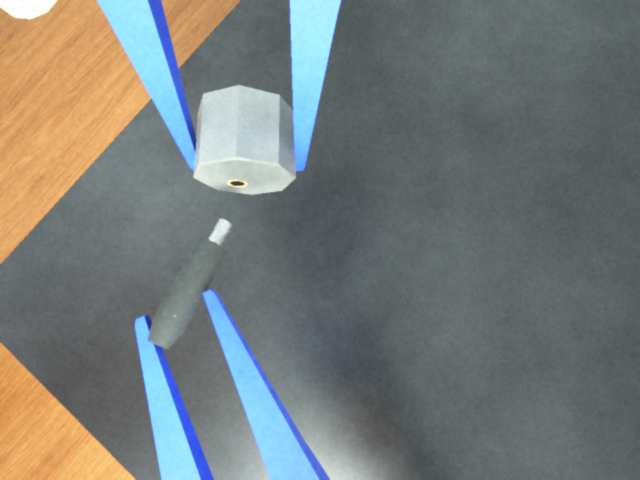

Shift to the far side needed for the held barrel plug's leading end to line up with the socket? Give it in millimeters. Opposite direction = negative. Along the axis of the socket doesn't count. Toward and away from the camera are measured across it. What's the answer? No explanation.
3.6

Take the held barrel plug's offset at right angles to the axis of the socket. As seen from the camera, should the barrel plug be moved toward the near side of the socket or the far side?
far

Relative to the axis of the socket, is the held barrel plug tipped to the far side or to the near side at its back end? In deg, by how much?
Near side, 3.7°

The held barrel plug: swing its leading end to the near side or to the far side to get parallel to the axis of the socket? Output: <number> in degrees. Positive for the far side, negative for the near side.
-3.7

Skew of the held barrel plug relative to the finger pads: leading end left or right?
Right

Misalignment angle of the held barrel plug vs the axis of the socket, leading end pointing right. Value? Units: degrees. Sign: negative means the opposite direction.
24.8

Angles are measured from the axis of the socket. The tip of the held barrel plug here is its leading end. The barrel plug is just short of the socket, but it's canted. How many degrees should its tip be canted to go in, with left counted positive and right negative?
+24.8°
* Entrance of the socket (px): (237, 183)
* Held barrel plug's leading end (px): (227, 220)
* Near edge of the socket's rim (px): (237, 180)
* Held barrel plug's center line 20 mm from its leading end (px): (201, 267)
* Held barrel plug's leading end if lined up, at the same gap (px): (235, 223)
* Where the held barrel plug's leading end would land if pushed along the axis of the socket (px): (228, 179)
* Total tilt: 25.0°
